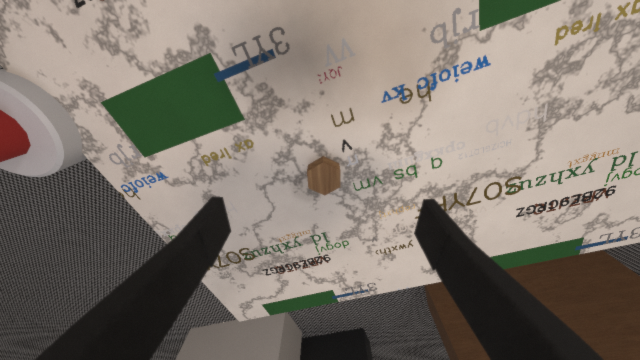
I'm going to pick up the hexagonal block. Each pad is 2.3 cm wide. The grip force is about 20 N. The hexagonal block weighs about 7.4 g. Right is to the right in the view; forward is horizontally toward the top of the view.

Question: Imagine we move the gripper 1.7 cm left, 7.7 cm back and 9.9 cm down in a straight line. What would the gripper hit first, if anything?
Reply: Nothing
